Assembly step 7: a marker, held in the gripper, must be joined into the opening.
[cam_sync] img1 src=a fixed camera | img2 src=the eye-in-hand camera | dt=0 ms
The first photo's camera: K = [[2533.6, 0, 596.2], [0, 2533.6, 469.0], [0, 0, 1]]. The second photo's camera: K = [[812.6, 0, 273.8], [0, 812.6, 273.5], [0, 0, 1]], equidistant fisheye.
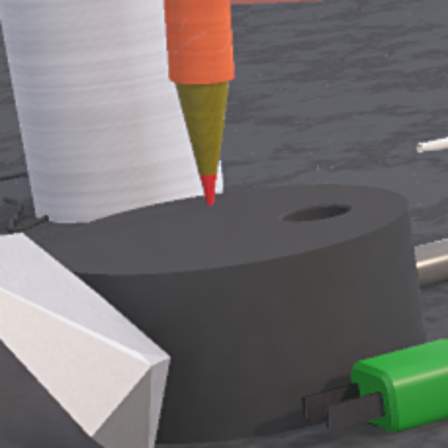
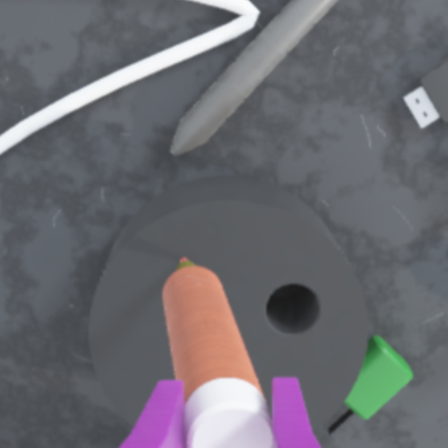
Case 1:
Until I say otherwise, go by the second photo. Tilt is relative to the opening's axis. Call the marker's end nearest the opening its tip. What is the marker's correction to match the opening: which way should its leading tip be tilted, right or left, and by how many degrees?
Right, 6 degrees
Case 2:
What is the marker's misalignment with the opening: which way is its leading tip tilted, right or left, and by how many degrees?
Left, 6 degrees
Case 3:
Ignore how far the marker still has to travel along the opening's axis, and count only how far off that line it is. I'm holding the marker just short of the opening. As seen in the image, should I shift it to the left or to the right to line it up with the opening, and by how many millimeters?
To the right, 35.2 mm
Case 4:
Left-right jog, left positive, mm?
-35.2 mm
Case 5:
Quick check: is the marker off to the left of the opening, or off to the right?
It's off to the left.
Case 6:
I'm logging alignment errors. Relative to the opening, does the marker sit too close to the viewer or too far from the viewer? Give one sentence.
It sits too close to the viewer.
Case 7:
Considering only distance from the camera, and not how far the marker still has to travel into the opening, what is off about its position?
It is too close to the camera
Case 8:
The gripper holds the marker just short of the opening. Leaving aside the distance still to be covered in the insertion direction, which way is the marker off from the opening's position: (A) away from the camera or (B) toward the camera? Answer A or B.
B
